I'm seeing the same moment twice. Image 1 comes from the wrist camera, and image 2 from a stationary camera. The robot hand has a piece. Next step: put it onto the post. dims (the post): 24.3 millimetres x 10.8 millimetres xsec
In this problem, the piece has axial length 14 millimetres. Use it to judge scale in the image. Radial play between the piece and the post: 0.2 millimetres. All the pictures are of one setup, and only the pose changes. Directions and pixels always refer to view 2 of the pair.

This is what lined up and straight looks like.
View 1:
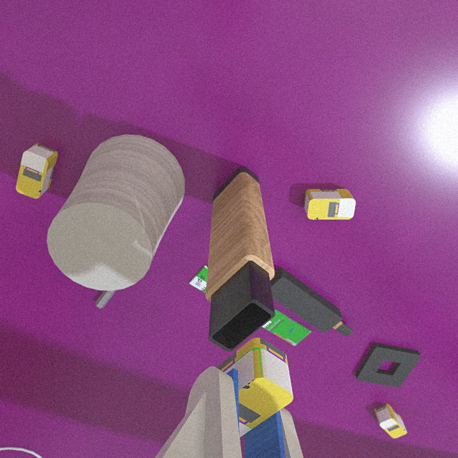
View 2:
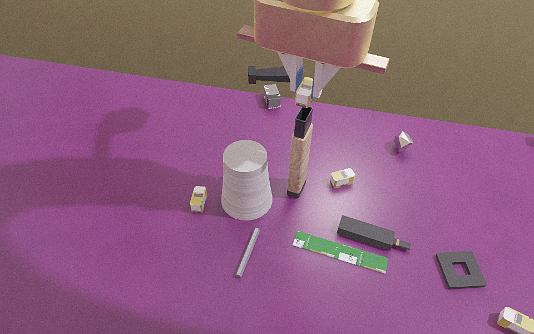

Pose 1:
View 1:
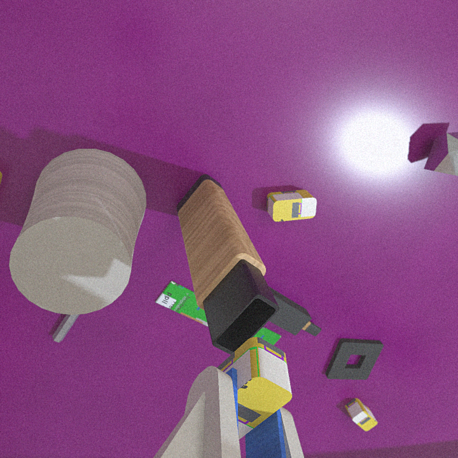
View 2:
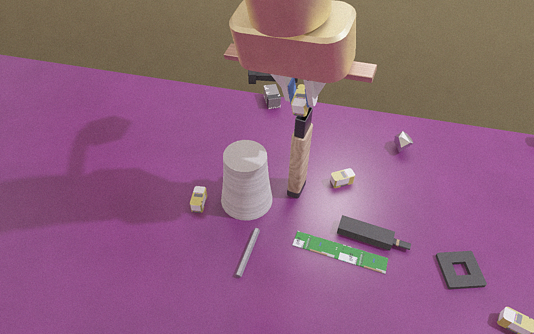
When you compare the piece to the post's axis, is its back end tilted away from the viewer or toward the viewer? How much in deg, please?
Toward, 8°

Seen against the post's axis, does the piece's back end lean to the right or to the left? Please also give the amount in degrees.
Left, 9°

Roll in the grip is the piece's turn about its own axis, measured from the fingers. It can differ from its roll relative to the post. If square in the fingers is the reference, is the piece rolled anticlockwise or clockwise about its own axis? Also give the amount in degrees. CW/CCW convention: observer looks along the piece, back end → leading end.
Anticlockwise, 3°

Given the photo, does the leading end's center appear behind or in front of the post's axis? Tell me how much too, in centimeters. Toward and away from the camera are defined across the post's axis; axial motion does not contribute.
In front, 0.6 cm

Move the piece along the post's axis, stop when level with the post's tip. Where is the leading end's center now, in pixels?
[301, 116]

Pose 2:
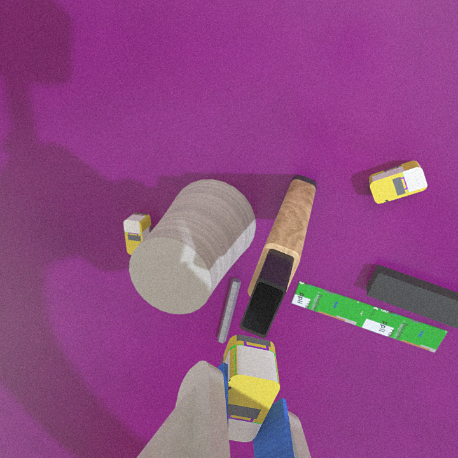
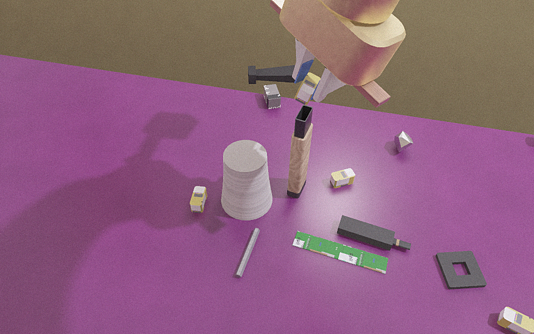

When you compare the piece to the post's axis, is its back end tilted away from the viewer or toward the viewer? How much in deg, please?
Toward, 5°

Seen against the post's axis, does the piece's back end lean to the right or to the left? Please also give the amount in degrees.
Right, 15°

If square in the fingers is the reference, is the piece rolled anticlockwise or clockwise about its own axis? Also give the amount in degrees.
Anticlockwise, 26°

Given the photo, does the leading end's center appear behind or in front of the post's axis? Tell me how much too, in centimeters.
In front, 0.4 cm

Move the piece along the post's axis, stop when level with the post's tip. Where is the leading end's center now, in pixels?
[302, 115]

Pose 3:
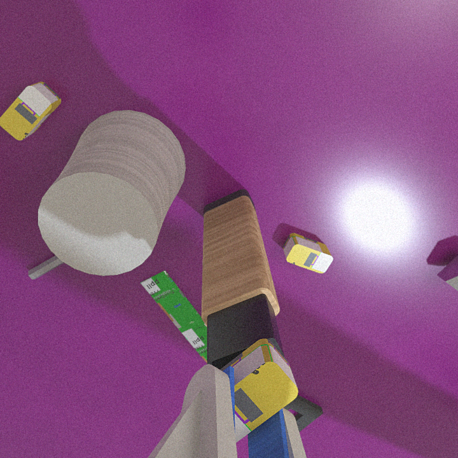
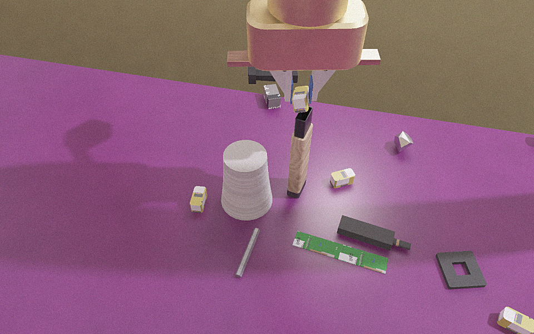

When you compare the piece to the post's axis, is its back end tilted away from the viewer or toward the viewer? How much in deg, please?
Away, 12°

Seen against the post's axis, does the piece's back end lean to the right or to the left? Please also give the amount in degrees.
Left, 15°

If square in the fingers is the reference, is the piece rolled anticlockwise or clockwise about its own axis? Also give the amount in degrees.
Clockwise, 12°

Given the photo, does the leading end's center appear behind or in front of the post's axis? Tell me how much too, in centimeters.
0.0 cm

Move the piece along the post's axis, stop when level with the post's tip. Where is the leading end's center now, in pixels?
[301, 112]
